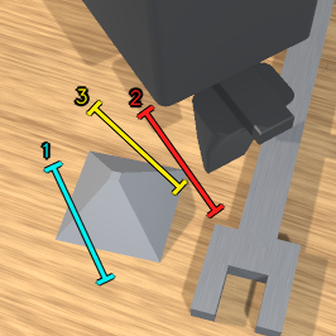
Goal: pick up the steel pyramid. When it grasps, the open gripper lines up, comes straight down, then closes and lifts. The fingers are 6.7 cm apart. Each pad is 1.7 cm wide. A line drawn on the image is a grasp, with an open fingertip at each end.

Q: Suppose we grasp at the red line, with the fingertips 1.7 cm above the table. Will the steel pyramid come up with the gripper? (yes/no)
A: no
